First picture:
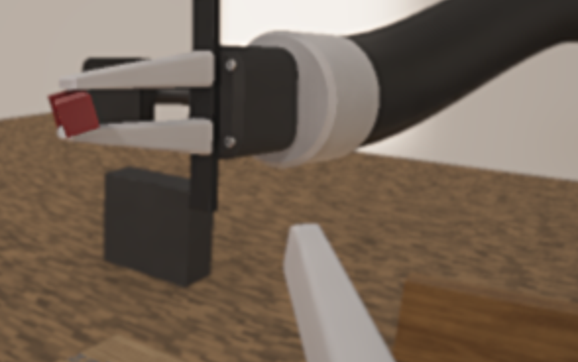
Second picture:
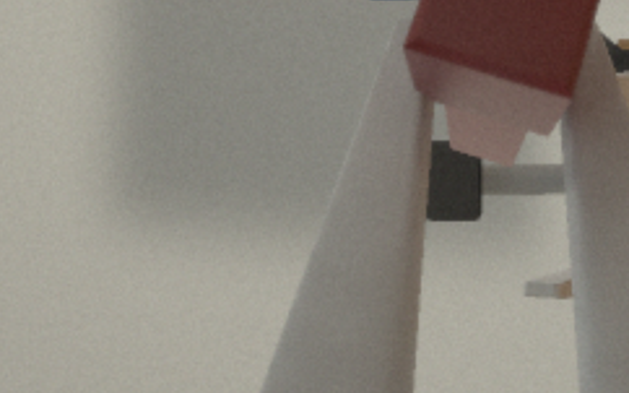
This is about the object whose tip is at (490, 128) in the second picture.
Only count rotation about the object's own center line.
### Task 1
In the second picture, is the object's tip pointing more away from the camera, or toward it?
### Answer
Away
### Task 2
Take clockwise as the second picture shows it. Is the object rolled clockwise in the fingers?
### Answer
Yes
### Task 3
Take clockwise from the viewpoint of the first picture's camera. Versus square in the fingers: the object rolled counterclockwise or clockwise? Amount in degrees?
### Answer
17° counterclockwise
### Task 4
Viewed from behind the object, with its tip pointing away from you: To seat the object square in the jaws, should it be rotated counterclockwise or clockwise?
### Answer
Counterclockwise
